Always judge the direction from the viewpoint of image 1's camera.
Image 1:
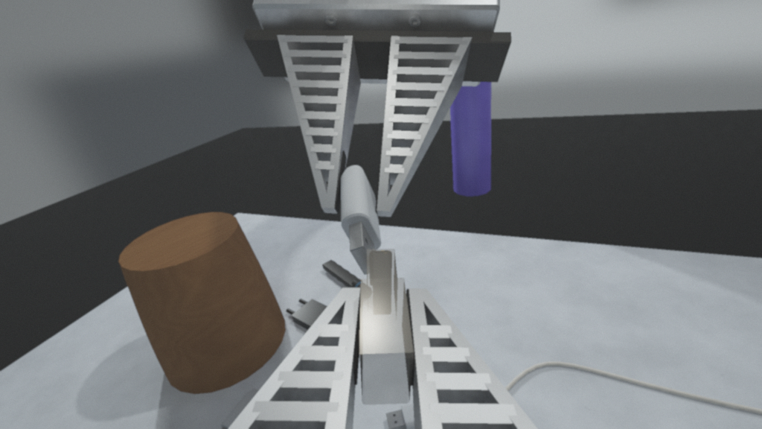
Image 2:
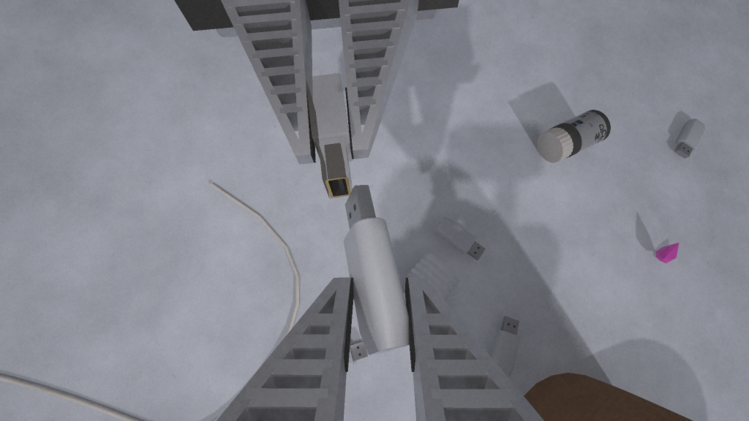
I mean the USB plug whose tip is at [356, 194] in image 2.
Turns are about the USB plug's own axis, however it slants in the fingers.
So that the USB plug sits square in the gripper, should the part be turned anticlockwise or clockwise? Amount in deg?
19° clockwise
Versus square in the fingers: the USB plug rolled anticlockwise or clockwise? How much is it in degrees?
19° anticlockwise
